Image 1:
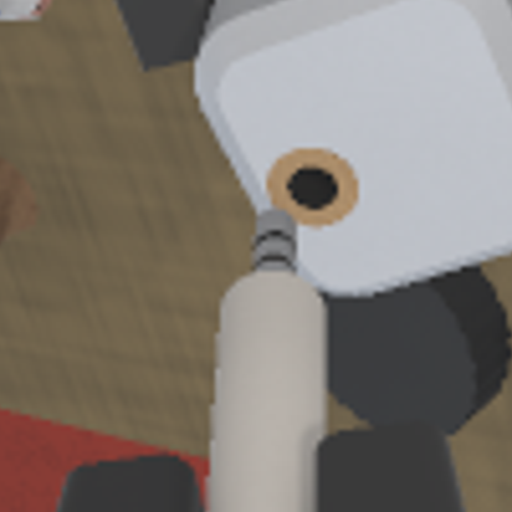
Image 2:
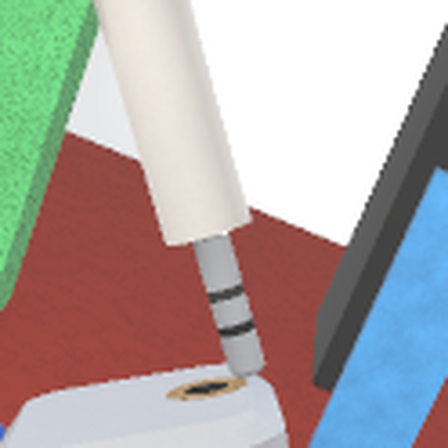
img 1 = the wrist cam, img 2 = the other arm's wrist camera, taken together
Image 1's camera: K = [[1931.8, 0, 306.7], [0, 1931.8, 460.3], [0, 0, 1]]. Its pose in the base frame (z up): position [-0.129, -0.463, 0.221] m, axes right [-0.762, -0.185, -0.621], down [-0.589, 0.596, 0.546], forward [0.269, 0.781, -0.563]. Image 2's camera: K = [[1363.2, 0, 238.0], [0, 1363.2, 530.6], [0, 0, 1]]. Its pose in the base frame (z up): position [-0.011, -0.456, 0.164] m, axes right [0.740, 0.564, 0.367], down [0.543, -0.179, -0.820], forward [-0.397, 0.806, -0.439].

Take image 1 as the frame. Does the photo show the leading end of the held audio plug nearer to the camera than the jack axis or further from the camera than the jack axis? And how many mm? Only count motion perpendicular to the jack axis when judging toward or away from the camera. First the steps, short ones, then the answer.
Image 1: tip at (275, 223), jack at (312, 187)
Image 2: tip at (249, 373), jack at (206, 388)
Let g be the gap along the axis, d the offset away from image 1's camera, and s the offset to the right in image 1
s ≈ -2.4 mm
In image 1 it looks 3.6 mm out along the axis: 0.55 g + 0.84 d + 0.01 s = 3.6
In image 2 it looks 0.8 mm out along the axis: 0.98 g + 0.18 d + 0.12 s = 0.8
Solving: g = 0.4 mm, d = 4.1 mm
Answer: 4.1 mm further
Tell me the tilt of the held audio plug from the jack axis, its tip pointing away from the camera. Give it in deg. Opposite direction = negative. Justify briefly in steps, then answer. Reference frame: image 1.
If it were straight, the held audio plug would be seen about 35° from end-on
It's seen about 31° from end-on
Its rear end leans 35 - 31 = 4° nearer to the camera, so its tip points further from the camera
Answer: 4
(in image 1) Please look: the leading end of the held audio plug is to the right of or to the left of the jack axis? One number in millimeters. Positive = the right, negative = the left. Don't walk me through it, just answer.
-2.4
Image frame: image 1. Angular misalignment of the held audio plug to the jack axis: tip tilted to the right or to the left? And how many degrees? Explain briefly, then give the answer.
Tip at (275, 223)
30 mm back along its center line: (268, 436)
If it were straight, that would be at (224, 450)
The difference has a component of 40.1 px to the right
At about 13.66 px/mm, that's 40.1 / 13.66 = 2.9 mm
Its rear end leans asin(2.9 / 30) = 6° that way, so its tip points to the left
Answer: 6° left
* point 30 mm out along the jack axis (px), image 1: (267, 413)
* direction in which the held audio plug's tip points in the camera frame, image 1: [0.00, -0.62, 0.79]
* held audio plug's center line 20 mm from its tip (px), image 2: (190, 168)
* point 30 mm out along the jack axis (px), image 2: (150, 60)
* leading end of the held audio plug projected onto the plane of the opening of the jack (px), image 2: (250, 377)
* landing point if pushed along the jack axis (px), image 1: (276, 220)
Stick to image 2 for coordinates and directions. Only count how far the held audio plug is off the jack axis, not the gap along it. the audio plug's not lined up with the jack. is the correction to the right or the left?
to the left
